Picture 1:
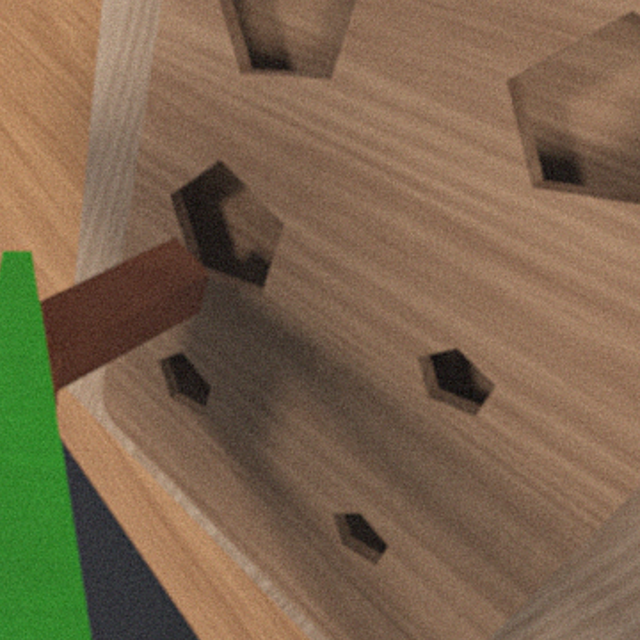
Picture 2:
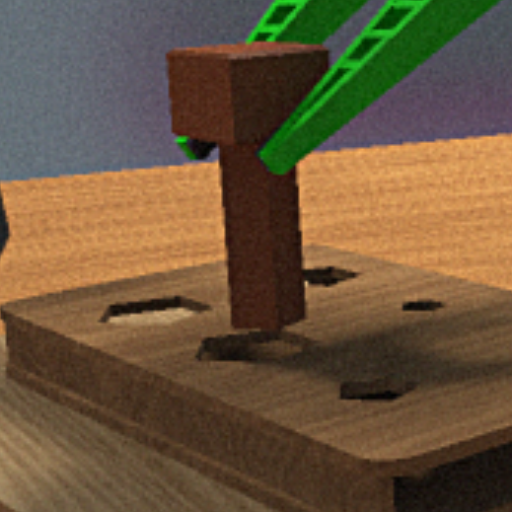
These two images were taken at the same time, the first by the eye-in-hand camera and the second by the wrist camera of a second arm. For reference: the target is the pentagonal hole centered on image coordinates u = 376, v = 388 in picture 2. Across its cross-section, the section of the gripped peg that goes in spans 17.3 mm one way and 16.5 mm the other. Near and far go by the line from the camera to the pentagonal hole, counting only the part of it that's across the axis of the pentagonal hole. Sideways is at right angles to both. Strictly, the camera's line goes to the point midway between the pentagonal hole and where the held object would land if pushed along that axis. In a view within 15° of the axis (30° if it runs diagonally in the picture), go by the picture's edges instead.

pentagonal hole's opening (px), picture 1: (184, 383)
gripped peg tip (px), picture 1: (179, 275)
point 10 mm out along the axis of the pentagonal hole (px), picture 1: (155, 400)
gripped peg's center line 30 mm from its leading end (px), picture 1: (71, 330)
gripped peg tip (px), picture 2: (266, 321)
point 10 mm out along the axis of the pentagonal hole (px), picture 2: (374, 343)
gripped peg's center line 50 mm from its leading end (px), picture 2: (250, 101)
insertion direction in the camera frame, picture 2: [0.03, 0.98, 0.21]
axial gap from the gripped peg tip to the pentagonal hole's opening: 8.3 mm
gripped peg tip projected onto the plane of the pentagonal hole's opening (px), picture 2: (268, 356)
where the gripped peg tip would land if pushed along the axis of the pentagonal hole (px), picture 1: (205, 261)

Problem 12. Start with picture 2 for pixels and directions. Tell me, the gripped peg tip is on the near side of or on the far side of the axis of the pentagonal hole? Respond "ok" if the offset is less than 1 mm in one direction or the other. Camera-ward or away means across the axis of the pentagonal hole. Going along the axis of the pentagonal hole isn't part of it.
far side

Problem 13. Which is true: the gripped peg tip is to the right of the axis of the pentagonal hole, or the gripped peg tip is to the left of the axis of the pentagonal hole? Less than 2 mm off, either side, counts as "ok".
left

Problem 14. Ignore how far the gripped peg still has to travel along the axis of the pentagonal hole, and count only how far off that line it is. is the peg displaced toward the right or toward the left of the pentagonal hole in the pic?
toward the left

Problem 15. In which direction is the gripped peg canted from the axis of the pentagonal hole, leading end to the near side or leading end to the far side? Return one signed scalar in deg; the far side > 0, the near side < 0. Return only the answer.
0
